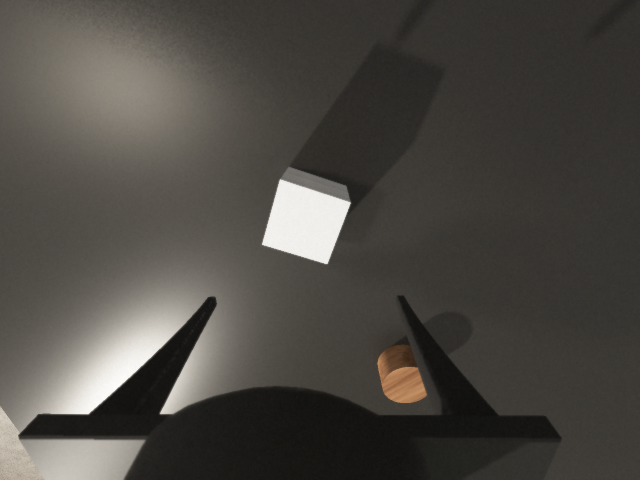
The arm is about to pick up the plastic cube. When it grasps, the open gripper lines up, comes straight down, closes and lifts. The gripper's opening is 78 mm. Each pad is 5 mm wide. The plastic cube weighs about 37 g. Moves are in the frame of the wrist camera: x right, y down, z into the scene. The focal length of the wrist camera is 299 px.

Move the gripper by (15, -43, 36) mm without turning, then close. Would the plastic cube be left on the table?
No.
